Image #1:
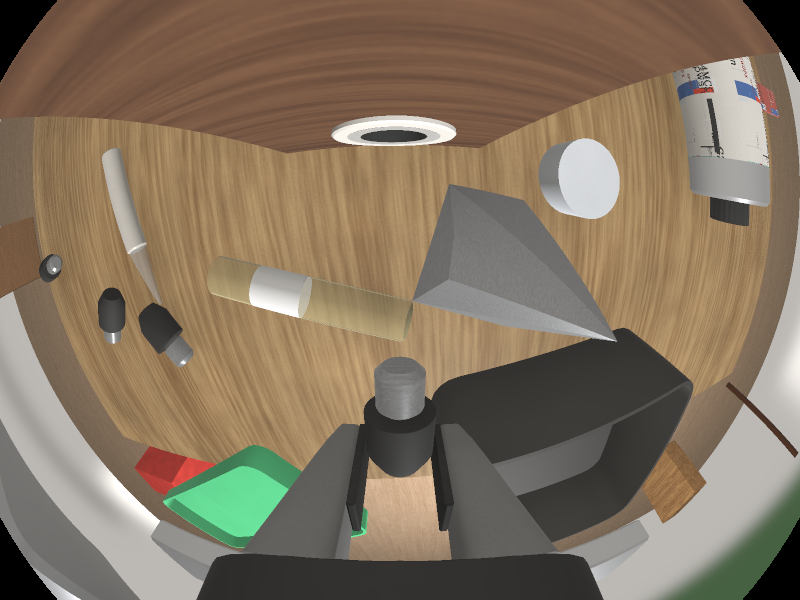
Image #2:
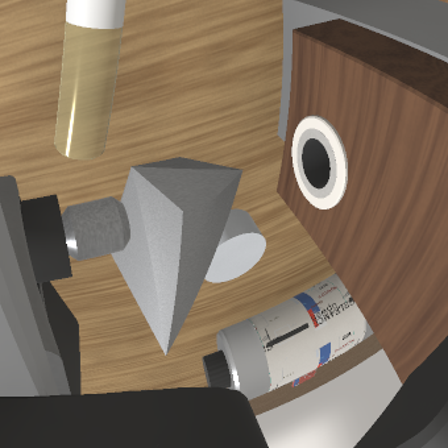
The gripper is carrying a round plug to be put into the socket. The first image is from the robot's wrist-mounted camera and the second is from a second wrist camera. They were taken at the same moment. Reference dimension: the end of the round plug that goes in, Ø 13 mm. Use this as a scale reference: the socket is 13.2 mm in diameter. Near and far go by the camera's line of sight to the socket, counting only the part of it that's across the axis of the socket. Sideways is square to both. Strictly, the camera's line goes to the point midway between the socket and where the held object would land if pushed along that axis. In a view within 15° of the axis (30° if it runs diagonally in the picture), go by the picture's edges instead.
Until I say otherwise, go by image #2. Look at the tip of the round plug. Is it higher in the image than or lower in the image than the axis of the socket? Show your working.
Tip at (125, 221), socket at (315, 163)
Gap along the axis ≈ 51.8 mm
Pushed straight in, it lands at (315, 167)
Its miss has a component of 3.2 px toward the bottom of the picture
Scale that way ≈ 3.85 px/mm
Offset = 3.2 / 3.85 = 0.8 mm
Answer: lower

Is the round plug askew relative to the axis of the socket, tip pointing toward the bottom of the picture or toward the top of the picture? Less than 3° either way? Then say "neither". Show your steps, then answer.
Tip at (125, 221)
20 mm back along its center line: (38, 240)
If it were straight, that would be at (37, 234)
The difference has a component of 5.9 px toward the bottom of the picture
At about 4.26 px/mm, that's 5.9 / 4.26 = 1.4 mm
Its rear end leans asin(1.4 / 20) = 4° that way, so its tip points toward the top of the picture
Answer: up

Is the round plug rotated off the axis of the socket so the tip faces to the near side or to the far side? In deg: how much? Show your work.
If it were straight, the round plug would be seen about 85° from end-on
It's seen about 80° from end-on
Its rear end leans 85 - 80 = 5° to the near side, so its tip points to the far side
Answer: 5° to the far side
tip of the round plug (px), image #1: (399, 364)
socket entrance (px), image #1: (393, 136)
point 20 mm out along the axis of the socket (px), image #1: (394, 233)
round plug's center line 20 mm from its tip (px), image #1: (399, 426)
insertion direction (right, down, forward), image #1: [-0.01, -0.93, -0.37]
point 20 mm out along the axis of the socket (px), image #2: (251, 185)
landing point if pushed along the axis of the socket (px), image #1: (398, 136)

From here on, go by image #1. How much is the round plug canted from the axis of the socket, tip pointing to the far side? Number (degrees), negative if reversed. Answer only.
6

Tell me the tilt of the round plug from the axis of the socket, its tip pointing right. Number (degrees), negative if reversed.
0

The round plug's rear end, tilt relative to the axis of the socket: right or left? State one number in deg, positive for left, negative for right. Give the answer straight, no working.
0
